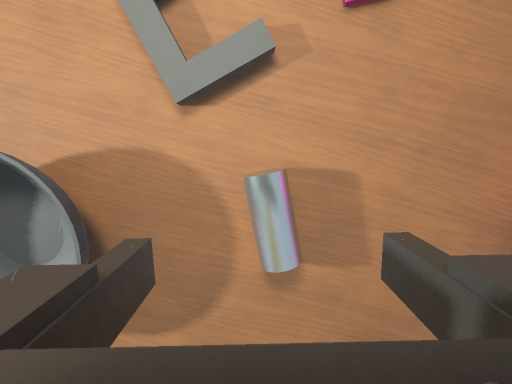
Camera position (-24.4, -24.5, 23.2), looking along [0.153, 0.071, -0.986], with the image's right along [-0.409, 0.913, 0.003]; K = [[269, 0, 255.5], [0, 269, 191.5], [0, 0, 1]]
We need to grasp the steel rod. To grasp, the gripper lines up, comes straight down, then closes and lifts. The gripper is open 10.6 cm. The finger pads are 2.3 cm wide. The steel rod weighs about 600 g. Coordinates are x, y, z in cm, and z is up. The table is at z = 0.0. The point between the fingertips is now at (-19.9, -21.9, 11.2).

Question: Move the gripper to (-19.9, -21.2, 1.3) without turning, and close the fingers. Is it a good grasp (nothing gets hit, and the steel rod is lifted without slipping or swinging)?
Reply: Yes

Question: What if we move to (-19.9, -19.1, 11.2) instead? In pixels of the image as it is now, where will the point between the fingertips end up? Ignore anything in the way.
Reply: (319, 279)

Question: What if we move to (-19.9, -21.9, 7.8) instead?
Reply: (264, 233)

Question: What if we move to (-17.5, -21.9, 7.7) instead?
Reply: (248, 267)

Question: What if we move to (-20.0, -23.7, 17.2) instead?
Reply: (212, 324)

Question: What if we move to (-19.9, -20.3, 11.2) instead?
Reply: (297, 269)

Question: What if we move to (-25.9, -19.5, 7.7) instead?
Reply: (346, 157)

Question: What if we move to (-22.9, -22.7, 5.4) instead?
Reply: (271, 178)

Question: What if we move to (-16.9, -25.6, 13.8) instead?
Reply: (150, 317)
